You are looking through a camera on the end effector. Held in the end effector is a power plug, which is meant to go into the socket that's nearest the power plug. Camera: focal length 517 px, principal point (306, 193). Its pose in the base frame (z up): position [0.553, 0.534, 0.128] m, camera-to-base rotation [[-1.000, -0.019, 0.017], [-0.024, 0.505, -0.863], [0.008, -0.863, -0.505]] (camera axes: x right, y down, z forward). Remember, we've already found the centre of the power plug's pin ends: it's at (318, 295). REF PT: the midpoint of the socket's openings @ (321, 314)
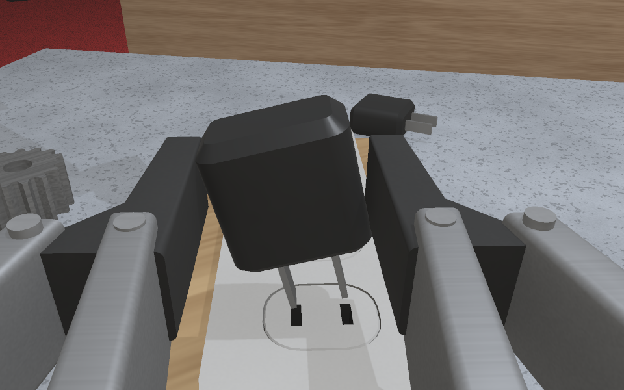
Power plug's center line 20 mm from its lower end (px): (300, 231)
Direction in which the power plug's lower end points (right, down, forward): [0.22, 0.83, 0.50]
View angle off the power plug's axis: 49 deg
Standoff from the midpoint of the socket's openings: 5.4 mm
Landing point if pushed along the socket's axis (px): (318, 311)

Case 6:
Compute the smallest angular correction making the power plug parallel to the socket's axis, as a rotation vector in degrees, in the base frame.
[1, -13, 0]

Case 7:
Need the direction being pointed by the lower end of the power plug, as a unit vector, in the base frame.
[-0.23, -0.02, -0.97]

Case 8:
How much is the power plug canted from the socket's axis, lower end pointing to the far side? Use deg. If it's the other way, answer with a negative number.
+1

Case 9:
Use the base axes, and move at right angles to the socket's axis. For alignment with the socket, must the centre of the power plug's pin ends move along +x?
No

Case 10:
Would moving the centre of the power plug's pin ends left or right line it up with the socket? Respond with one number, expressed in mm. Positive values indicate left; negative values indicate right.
-0.7

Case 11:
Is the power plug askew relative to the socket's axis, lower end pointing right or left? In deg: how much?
13 deg right

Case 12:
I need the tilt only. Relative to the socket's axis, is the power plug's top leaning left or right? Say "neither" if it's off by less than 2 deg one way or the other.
Left

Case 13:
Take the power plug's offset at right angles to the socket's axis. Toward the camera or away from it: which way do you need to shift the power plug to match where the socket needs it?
Toward

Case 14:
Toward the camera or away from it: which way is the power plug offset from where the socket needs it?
Away

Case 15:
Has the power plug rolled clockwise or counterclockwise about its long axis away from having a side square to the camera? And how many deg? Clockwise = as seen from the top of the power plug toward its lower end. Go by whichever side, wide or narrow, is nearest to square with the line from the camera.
7 deg clockwise
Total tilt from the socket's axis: 13 deg
